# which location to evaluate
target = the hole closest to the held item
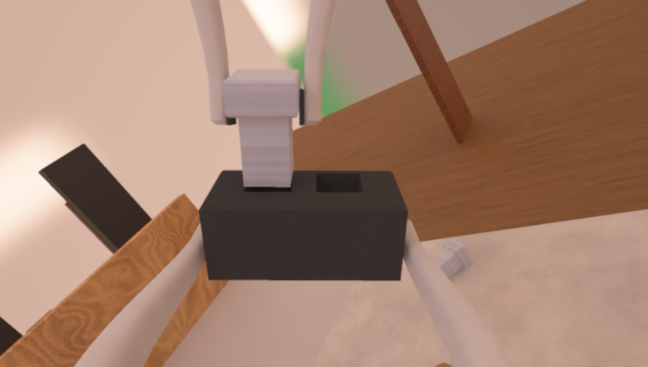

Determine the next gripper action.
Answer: It's lined up and straight, so slide it straight in.
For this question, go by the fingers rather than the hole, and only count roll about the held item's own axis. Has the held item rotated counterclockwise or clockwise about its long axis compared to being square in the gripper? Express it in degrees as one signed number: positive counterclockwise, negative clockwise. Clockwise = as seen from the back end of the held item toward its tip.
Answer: 0
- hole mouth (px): [270, 182]
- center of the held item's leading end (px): [269, 177]
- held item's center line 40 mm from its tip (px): [264, 83]
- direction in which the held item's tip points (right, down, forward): [-0.01, 0.91, 0.42]
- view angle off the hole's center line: 66°
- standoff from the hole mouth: 2 mm
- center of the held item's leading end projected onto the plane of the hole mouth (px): [270, 182]
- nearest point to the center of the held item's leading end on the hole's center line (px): [269, 177]
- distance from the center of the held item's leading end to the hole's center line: 0 mm
